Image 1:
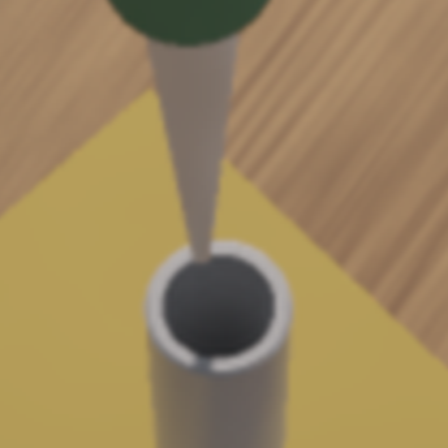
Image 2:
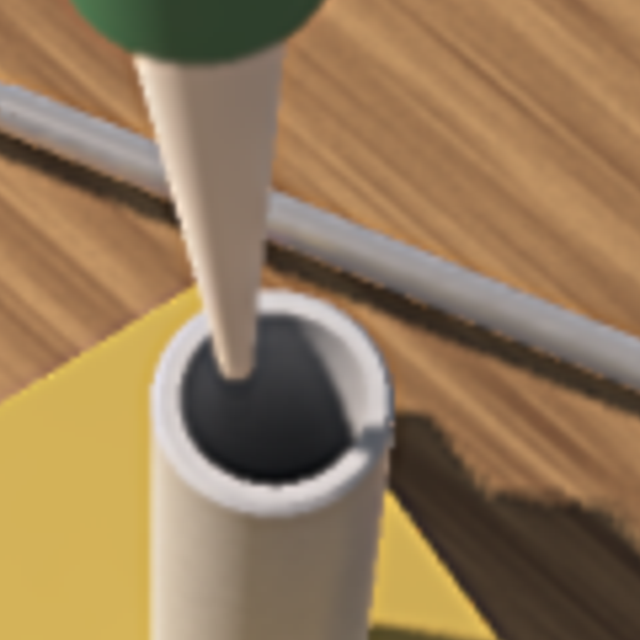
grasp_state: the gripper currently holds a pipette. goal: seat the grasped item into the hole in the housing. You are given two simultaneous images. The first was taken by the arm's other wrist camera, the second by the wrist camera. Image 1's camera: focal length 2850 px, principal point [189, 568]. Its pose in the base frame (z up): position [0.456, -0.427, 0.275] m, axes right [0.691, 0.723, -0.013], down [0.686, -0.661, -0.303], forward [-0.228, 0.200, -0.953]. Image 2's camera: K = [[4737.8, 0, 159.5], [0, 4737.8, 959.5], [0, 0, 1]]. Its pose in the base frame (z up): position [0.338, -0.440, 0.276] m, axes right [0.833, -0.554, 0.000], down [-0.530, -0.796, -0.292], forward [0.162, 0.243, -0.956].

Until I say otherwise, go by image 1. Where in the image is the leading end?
[201, 255]

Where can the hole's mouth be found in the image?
[218, 306]

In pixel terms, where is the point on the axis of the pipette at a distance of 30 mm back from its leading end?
[192, 51]

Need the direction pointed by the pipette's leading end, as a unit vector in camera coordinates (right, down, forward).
[0.02, 0.35, 0.94]

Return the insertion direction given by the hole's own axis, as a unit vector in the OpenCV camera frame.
[0.01, 0.30, 0.95]

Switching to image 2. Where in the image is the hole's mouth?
[273, 398]

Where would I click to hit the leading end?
[236, 365]

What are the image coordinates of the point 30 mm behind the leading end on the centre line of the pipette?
[210, 57]

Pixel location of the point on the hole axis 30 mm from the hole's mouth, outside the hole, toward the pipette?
[290, 104]

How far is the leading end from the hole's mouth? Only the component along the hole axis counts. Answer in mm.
6.1 mm

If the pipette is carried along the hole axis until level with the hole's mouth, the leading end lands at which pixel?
[234, 418]

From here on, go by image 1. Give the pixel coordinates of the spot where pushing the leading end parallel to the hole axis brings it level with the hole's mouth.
[201, 286]

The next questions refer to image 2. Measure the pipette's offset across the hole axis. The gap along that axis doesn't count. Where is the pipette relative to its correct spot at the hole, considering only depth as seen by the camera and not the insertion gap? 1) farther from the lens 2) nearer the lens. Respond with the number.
2

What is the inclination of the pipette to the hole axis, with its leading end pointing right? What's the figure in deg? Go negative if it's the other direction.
3

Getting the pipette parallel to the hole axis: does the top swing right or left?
right

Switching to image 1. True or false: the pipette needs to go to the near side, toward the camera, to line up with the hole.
True

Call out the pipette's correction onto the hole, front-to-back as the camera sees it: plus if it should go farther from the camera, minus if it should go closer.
-1.7 mm
